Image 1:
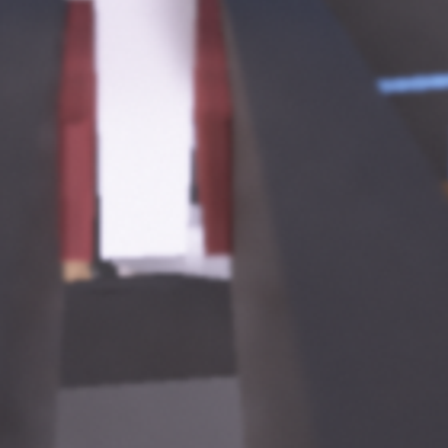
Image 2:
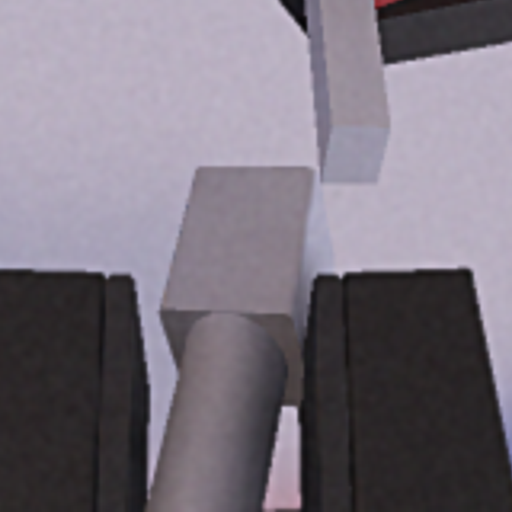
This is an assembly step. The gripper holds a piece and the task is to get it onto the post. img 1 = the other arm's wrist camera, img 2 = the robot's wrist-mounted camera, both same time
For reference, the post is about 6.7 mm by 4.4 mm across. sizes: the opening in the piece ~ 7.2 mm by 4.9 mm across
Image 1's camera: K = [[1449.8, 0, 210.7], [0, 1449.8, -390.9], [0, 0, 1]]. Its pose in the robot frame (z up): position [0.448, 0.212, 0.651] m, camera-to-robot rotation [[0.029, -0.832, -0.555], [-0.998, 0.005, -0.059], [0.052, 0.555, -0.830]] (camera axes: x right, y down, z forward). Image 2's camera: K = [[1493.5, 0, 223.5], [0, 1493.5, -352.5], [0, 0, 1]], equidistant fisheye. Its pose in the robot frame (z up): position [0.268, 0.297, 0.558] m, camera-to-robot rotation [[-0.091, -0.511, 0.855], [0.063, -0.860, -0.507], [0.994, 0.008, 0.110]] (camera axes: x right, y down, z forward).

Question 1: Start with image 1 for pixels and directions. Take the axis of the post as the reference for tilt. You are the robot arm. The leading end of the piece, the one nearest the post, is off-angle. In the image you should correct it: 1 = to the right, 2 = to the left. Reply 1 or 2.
2
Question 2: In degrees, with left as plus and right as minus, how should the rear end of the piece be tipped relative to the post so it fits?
-1.9°
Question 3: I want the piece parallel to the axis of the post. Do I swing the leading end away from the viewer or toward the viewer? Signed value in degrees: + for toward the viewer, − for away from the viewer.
-10.9
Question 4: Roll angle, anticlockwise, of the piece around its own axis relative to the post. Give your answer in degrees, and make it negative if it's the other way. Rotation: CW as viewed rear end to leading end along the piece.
14.2
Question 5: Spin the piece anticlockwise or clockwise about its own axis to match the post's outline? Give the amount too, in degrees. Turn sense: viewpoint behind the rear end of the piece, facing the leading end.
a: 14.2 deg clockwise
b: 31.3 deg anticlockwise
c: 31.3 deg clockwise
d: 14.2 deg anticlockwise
a
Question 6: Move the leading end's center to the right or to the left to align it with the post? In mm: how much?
4 mm left
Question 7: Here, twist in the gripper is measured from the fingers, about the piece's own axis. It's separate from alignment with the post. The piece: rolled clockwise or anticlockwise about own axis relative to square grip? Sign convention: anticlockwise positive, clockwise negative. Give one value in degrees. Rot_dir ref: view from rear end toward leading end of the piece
9.4
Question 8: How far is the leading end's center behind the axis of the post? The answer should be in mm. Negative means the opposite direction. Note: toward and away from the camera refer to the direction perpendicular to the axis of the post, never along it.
7
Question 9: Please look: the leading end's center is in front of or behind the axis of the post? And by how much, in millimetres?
7 mm behind
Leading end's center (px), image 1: (188, 175)
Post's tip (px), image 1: (143, 229)
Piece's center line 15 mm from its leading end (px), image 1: (179, 232)
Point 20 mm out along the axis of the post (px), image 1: (142, 345)
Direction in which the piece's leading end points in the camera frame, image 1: [0.07, -0.66, -0.75]
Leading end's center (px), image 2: (267, 214)
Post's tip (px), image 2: (355, 156)
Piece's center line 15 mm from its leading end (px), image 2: (233, 377)
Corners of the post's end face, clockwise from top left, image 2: (332, 126), (391, 127), (377, 184), (320, 183)
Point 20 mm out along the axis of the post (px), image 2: (379, 382)
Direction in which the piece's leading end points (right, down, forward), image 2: [0.17, -0.47, 0.87]
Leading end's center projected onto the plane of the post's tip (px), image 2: (265, 188)
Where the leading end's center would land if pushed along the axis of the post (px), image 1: (188, 158)
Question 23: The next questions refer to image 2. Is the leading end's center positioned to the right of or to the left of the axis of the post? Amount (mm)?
7 mm left
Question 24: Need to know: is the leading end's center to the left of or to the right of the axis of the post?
Left
